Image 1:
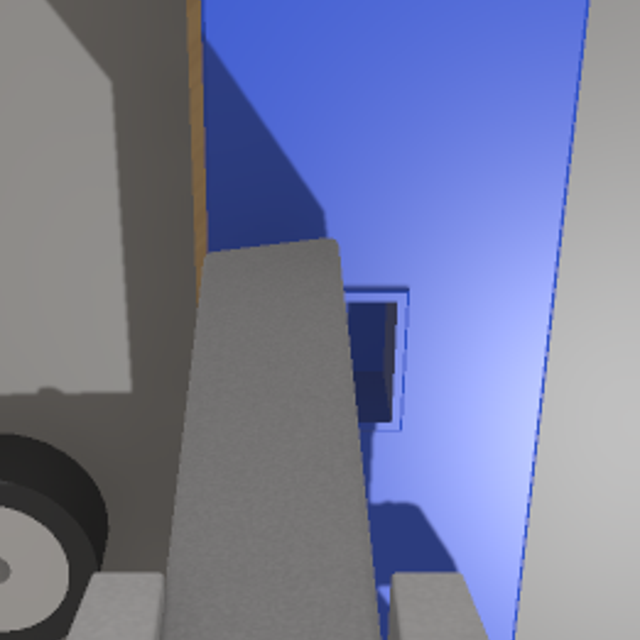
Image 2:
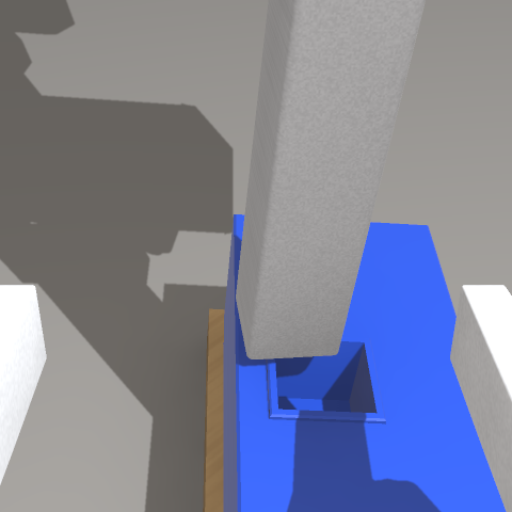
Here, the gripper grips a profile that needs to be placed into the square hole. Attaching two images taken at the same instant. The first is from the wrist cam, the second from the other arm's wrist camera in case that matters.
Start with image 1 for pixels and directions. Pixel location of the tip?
[278, 308]

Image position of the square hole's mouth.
[329, 363]

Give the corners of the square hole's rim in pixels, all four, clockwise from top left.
[264, 301], [397, 301], [391, 422], [264, 422]

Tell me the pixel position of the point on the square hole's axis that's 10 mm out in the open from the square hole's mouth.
[331, 390]

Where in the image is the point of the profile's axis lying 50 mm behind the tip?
[279, 479]

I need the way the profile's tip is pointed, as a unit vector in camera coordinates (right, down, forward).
[0.00, -0.57, 0.82]

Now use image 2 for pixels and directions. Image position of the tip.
[285, 323]

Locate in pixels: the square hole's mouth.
[323, 374]

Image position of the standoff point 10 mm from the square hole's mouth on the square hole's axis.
[330, 341]

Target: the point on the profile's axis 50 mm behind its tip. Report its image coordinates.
[319, 130]

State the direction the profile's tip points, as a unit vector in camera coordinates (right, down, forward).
[-0.09, 0.72, 0.69]

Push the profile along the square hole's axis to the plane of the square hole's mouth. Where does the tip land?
[283, 336]

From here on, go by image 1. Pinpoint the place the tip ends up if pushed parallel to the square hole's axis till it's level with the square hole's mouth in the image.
[278, 298]

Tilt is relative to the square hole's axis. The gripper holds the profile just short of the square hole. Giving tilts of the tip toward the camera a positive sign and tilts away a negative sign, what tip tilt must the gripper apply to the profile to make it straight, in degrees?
-3°

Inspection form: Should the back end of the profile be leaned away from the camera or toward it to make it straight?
The back end should be leaned 3° toward the camera.

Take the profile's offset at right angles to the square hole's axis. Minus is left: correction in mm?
7 mm

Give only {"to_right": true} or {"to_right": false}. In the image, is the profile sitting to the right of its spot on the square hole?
{"to_right": false}

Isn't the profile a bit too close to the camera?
Yes

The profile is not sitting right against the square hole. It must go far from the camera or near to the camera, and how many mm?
Far from the camera, by 11 mm.

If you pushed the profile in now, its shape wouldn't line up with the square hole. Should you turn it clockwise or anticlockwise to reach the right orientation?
Turn it clockwise.

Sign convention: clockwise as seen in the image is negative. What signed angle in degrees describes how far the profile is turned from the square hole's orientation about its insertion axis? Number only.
7

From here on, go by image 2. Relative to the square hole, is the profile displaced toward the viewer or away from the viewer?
Away from the viewer

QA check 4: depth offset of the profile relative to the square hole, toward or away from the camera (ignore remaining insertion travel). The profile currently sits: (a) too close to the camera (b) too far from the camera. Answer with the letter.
b
